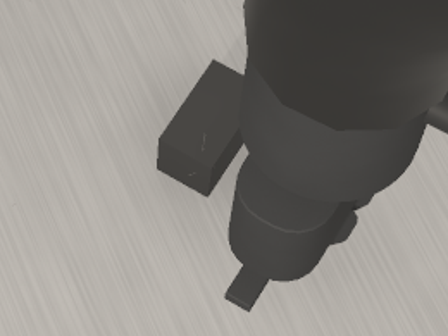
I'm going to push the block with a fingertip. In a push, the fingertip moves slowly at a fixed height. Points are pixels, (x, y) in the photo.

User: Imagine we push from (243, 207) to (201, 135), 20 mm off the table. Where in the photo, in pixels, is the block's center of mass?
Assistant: (210, 128)

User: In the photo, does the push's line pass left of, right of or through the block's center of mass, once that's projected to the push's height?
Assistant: Left of it

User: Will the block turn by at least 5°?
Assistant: Yes.
